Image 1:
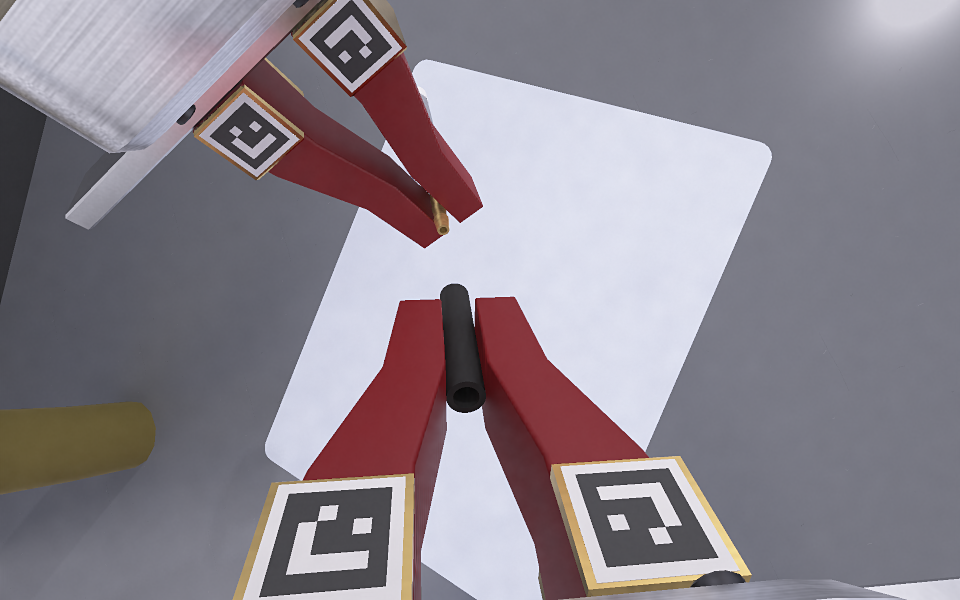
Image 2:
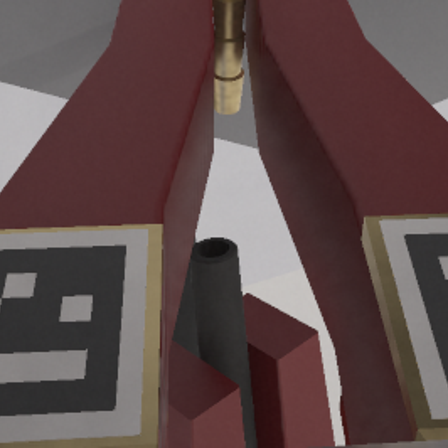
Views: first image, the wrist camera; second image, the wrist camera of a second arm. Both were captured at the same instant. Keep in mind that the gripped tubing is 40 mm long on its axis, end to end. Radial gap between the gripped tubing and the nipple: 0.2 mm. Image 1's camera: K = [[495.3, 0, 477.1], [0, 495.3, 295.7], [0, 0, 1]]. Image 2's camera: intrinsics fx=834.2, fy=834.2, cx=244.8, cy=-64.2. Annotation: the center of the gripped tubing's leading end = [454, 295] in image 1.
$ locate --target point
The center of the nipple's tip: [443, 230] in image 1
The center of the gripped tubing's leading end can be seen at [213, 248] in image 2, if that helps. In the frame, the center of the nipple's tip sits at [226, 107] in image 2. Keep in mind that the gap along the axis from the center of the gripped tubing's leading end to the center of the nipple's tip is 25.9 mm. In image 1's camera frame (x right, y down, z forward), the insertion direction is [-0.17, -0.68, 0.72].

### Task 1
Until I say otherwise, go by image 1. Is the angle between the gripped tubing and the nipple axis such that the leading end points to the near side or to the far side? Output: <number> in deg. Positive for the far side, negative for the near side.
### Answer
15

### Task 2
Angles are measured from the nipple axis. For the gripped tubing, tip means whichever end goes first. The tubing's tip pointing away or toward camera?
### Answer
away

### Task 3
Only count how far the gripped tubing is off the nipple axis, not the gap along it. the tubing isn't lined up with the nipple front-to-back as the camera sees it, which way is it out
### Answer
back, away from the camera

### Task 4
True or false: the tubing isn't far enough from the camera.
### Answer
False

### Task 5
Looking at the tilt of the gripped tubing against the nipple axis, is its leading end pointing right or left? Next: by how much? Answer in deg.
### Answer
2° right

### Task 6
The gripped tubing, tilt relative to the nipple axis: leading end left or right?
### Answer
Right
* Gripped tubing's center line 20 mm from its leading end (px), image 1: [459, 338]
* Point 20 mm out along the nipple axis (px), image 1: [452, 274]
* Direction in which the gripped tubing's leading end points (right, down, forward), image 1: [-0.10, -0.47, 0.88]
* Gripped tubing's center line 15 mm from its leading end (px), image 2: [222, 340]
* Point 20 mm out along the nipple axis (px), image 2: [224, 223]
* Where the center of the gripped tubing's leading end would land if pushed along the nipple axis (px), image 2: [215, 101]
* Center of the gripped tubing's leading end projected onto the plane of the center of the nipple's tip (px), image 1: [442, 235]

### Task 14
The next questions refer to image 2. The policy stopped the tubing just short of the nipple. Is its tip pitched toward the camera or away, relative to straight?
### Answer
Its tip is pitched away from the camera.

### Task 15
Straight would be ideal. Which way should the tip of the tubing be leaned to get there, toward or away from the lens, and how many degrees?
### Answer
Toward the lens, 14°
